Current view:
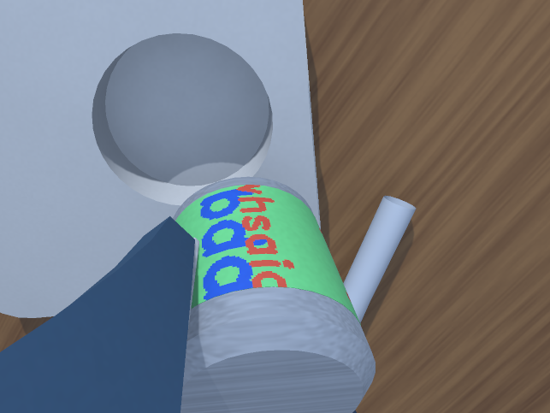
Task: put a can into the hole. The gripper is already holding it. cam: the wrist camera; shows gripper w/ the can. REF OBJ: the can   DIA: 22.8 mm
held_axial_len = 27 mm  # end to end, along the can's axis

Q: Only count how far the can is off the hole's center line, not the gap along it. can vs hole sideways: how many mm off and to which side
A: 11.4 mm, right
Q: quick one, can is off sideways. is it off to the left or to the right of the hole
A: to the right
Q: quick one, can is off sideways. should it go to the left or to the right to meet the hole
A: to the left
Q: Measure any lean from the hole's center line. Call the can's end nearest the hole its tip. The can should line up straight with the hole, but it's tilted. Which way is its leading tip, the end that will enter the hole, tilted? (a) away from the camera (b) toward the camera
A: b
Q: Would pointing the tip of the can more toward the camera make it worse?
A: Yes
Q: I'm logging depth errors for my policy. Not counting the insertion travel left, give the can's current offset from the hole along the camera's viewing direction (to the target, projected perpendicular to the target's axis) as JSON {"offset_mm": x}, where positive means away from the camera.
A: {"offset_mm": 13.2}
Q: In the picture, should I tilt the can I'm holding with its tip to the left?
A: No
